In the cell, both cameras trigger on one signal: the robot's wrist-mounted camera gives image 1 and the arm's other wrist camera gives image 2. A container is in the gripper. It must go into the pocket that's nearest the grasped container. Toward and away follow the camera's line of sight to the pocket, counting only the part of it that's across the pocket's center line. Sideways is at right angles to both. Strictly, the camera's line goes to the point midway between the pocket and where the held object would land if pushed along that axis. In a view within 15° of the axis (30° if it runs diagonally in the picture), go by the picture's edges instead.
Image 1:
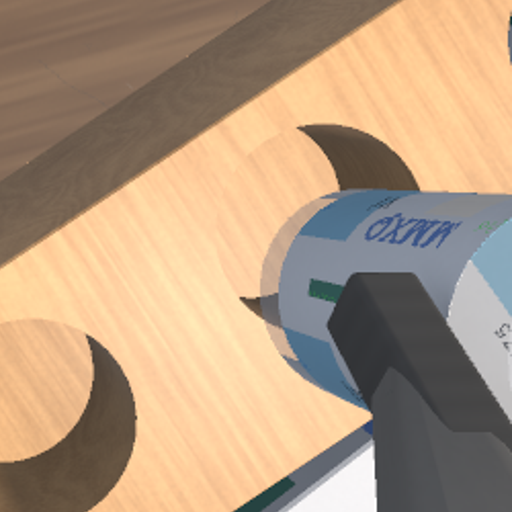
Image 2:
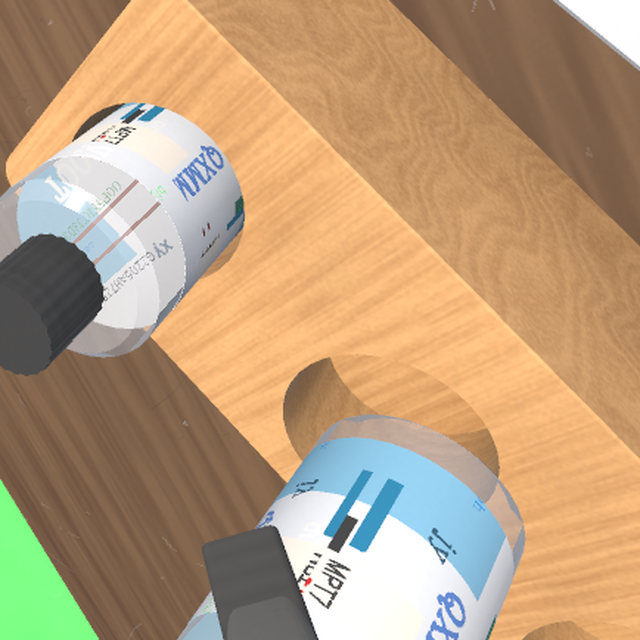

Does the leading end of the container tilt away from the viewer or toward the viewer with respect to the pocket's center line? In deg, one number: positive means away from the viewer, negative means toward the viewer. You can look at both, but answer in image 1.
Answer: +2

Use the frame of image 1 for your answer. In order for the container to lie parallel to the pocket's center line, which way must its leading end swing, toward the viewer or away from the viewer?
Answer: toward

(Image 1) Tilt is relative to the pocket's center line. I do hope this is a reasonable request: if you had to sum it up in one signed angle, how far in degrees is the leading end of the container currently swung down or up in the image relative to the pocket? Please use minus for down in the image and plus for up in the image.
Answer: -6°

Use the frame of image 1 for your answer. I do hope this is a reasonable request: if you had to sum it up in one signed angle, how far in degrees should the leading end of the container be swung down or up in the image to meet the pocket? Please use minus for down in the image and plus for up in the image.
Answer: +6°

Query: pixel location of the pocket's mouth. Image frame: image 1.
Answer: (321, 230)

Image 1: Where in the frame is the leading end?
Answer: (353, 291)

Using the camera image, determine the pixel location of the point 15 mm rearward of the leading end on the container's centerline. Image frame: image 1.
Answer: (430, 309)

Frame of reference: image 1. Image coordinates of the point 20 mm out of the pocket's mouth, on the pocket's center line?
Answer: (415, 260)

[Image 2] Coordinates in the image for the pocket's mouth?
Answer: (383, 441)

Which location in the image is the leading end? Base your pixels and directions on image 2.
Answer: (417, 489)

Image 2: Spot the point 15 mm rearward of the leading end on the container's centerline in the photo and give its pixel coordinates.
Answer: (372, 570)

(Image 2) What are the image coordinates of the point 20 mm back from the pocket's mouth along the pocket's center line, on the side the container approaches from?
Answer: (340, 540)

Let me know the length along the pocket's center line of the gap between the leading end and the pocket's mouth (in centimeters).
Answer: 0.8

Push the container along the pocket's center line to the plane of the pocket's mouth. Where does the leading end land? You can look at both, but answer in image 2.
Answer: (431, 449)

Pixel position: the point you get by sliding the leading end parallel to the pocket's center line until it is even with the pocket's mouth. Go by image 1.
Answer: (318, 276)
